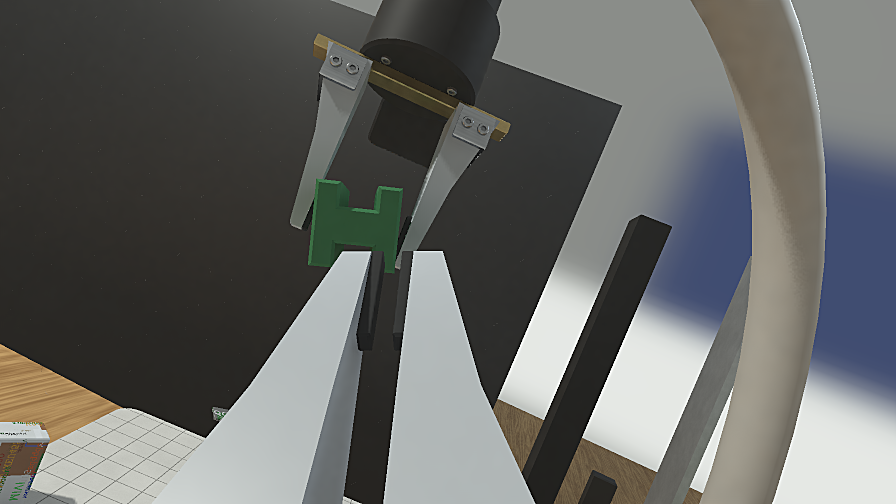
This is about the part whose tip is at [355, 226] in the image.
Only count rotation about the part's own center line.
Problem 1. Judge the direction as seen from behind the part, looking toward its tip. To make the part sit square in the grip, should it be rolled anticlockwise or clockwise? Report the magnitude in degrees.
anticlockwise, 17°
